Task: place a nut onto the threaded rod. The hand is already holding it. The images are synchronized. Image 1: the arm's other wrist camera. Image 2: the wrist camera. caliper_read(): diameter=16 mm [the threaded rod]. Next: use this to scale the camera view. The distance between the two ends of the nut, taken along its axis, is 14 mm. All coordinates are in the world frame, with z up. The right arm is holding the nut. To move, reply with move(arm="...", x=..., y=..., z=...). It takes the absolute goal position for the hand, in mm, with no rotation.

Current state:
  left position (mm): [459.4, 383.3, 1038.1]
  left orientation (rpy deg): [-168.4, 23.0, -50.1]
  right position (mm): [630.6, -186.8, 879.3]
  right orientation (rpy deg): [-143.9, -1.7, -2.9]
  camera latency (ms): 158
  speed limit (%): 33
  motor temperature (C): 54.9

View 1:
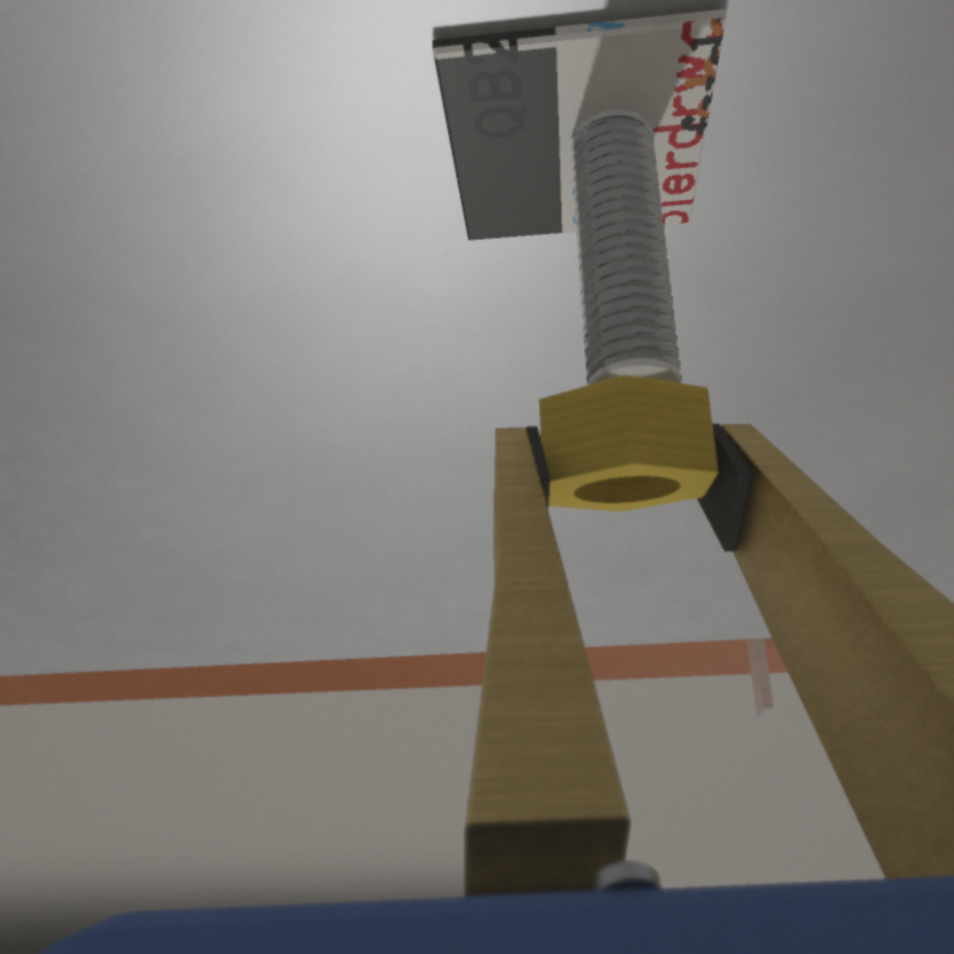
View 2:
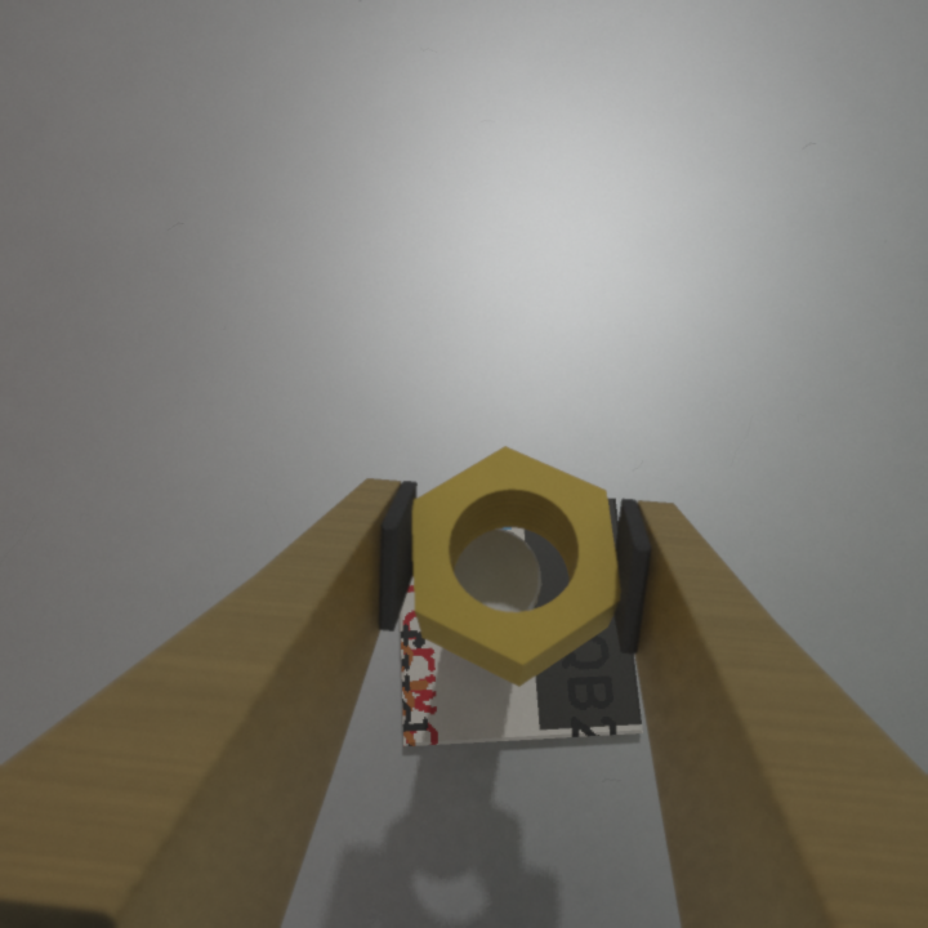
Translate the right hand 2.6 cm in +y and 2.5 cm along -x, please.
move(arm="right", x=605.6, y=-160.8, z=879.3)
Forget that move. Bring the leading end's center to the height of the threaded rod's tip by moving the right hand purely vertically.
move(arm="right", x=630.6, y=-186.8, z=874.6)
